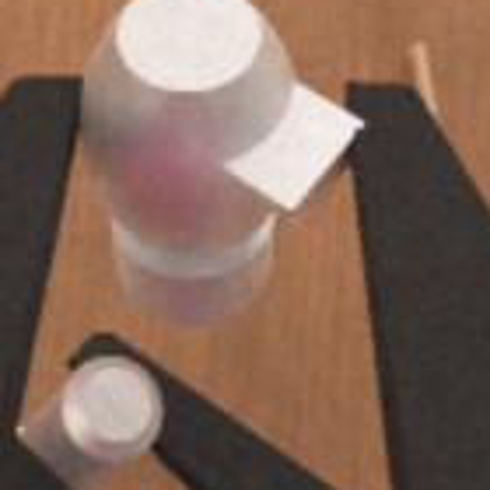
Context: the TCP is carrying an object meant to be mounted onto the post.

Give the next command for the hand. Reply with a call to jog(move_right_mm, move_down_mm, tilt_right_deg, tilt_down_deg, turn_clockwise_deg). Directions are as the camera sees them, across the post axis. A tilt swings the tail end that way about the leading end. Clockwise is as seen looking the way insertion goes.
jog(-0.5, 9.6, 19, 9, 0)
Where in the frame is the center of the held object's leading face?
[193, 255]
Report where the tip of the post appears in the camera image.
[117, 404]
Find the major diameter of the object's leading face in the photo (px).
156
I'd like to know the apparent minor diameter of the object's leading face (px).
138
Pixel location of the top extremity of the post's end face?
[118, 367]
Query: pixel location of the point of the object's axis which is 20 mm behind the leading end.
[191, 158]
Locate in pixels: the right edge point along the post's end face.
[151, 407]
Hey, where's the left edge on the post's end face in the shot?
[82, 401]
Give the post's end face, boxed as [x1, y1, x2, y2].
[82, 367, 151, 441]
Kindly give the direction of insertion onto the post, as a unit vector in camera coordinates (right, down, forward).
[-0.32, 0.51, 0.80]
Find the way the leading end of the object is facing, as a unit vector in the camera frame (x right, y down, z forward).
[0.00, 0.66, 0.75]
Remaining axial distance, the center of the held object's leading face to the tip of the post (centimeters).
2.94 cm
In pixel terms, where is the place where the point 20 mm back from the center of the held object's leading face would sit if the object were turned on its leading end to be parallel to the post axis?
[254, 190]
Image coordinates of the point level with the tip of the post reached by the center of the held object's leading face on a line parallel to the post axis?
[123, 329]
